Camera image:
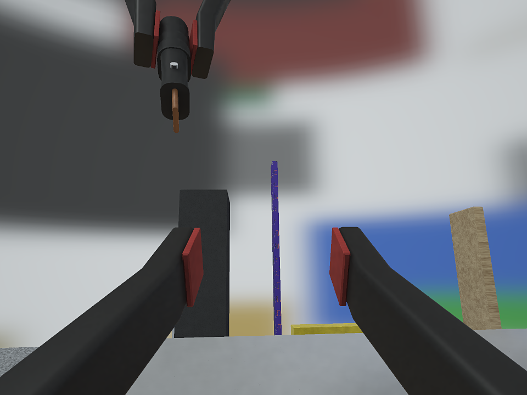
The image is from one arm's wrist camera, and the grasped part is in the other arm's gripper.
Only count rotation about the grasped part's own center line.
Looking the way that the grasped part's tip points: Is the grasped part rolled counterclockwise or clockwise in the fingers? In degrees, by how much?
clockwise, 9°
